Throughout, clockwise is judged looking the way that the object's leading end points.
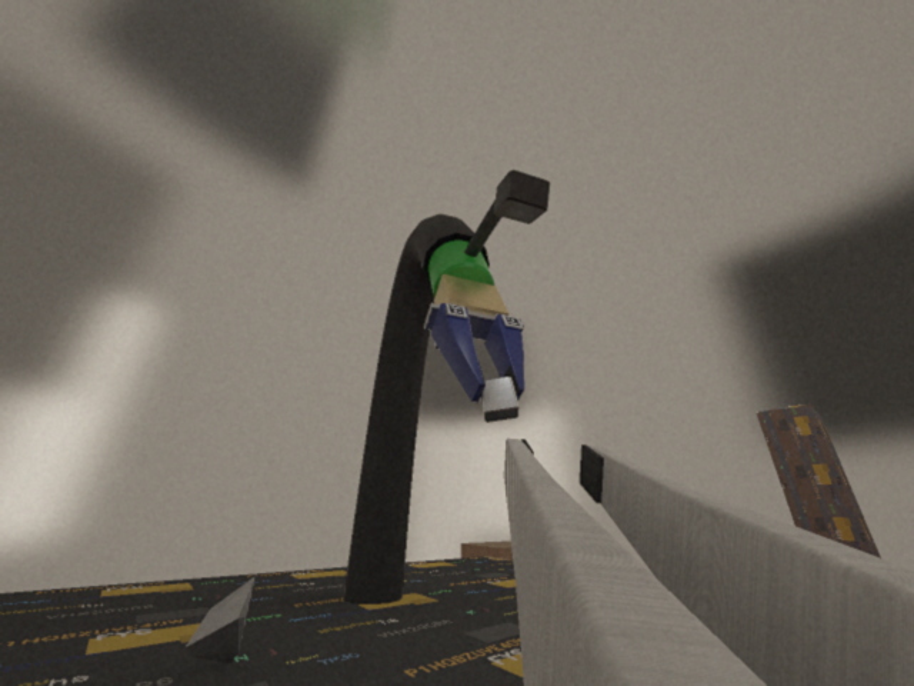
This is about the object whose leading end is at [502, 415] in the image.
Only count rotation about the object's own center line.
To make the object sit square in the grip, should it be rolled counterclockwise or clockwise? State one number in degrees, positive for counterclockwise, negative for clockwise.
25
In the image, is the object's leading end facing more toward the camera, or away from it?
toward
